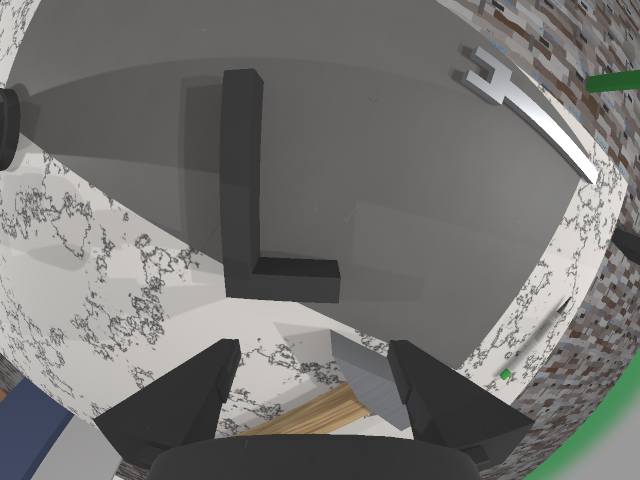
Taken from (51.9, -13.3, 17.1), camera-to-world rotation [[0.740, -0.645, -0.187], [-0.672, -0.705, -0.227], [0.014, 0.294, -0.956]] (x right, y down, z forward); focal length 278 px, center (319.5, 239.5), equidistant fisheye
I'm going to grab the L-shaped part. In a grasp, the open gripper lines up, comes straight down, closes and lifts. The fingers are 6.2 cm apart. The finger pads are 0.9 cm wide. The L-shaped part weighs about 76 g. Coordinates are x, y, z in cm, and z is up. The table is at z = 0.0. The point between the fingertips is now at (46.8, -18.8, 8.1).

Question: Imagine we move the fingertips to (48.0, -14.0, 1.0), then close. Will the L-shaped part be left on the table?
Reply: No

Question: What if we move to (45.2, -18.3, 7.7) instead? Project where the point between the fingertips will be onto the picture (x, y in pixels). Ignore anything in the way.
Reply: (278, 357)

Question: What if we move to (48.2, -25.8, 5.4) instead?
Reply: (412, 370)

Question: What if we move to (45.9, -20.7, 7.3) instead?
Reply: (327, 372)

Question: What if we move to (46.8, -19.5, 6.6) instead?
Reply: (324, 338)

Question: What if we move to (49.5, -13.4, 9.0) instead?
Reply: (257, 216)

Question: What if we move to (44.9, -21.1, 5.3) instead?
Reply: (318, 359)

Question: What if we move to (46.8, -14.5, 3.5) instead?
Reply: (258, 242)

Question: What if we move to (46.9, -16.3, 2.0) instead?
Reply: (286, 256)
